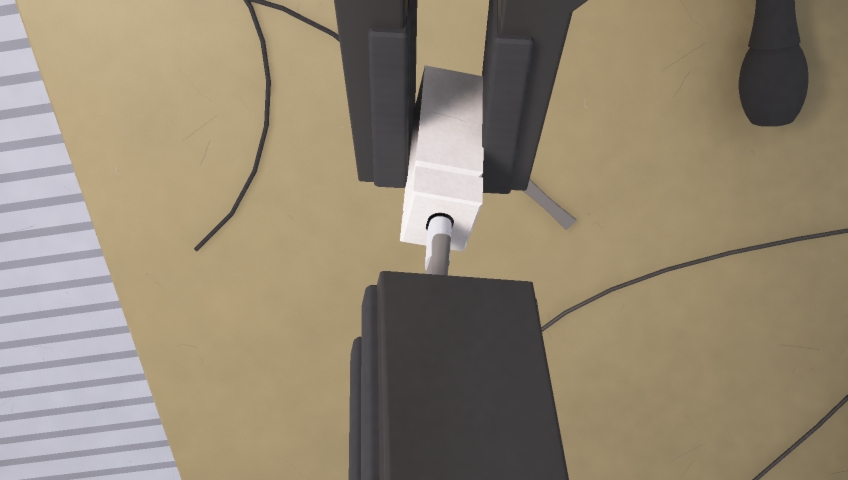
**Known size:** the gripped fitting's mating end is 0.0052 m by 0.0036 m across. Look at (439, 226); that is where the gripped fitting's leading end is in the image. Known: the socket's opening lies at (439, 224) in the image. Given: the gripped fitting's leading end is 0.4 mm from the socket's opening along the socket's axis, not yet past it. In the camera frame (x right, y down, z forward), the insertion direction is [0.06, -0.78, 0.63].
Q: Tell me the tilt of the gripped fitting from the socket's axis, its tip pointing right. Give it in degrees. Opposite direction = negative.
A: 0.0

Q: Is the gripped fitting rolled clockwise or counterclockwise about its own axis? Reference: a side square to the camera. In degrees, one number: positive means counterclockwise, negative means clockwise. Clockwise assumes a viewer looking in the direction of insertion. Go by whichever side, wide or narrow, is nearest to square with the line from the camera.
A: -9.4

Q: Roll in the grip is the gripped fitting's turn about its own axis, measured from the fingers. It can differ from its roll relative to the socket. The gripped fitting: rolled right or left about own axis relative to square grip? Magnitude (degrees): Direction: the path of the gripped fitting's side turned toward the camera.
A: 0.0 deg

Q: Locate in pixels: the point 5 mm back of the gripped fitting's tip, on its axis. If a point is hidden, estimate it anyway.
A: (438, 250)
